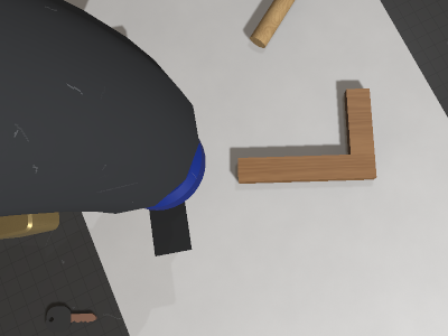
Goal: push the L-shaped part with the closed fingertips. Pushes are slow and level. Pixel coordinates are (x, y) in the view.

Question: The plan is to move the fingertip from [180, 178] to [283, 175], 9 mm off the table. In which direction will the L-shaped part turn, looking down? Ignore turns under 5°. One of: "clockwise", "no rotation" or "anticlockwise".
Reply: anticlockwise
